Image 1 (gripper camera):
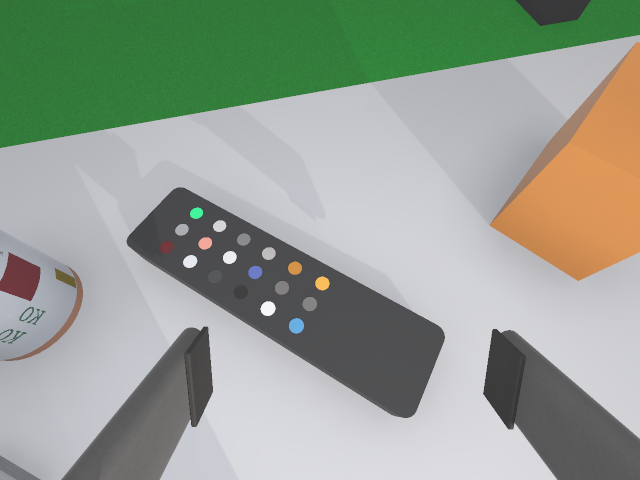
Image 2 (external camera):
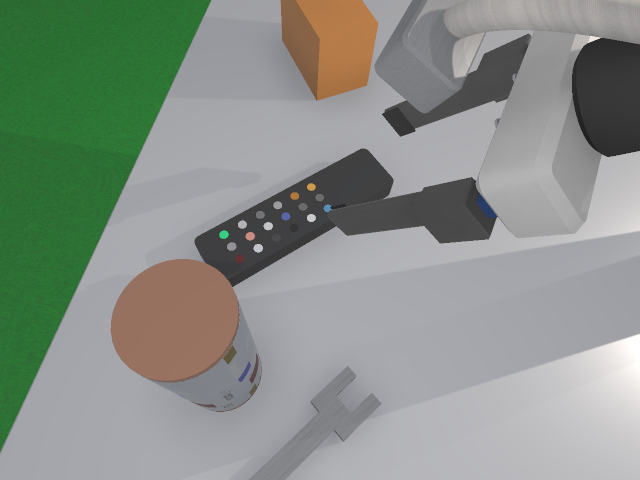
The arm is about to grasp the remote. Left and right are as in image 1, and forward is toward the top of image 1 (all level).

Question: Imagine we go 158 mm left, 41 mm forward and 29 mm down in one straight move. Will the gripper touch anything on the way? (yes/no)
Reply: yes
